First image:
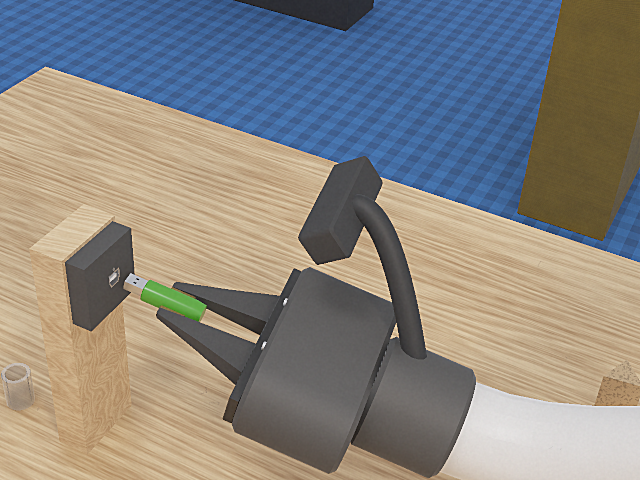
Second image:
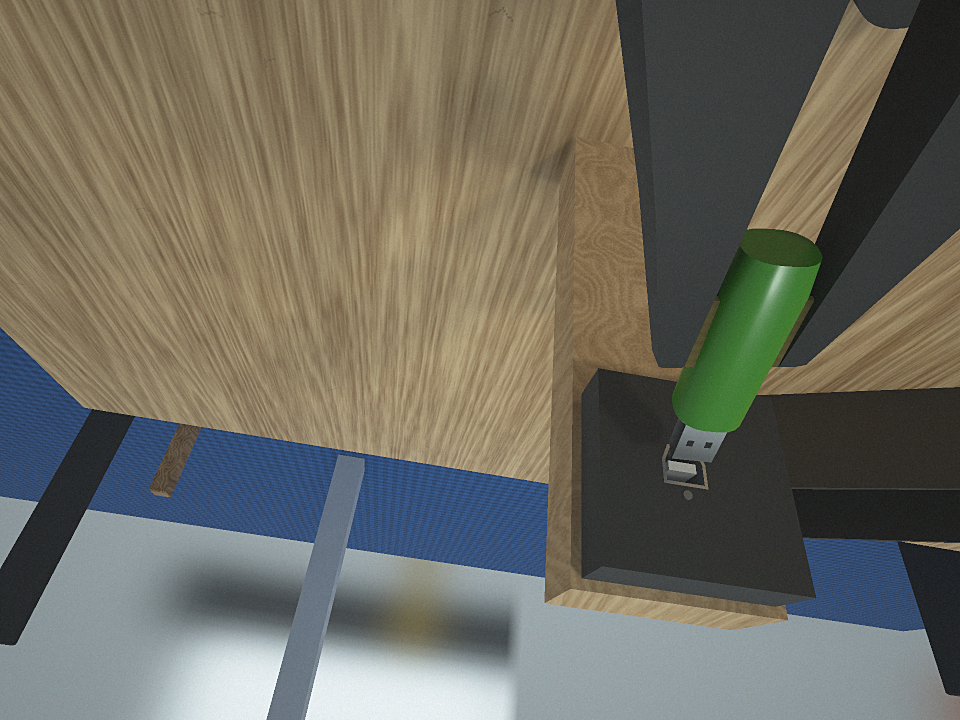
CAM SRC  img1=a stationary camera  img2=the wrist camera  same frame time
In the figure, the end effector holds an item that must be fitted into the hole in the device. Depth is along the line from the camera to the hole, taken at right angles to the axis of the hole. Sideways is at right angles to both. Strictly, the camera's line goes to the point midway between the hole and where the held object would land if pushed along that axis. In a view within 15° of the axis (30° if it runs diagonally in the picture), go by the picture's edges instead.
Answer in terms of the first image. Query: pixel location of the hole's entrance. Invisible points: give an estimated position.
[114, 278]
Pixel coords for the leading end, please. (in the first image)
[126, 281]
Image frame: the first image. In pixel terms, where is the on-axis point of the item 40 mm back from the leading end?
[188, 308]
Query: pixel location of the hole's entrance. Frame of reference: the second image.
[683, 465]
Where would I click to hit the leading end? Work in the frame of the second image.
[688, 447]
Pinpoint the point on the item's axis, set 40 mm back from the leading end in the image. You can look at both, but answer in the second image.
[757, 294]
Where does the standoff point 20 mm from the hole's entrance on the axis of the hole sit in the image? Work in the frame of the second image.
[733, 428]
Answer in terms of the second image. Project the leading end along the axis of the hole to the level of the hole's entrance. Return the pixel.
[673, 458]
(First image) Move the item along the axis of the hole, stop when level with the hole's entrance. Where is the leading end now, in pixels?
[116, 277]
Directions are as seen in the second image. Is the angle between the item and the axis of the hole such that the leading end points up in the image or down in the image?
down
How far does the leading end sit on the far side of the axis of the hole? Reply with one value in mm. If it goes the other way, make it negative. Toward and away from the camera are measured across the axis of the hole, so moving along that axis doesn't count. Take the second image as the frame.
-0.8
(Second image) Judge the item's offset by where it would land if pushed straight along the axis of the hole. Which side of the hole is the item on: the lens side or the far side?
the lens side
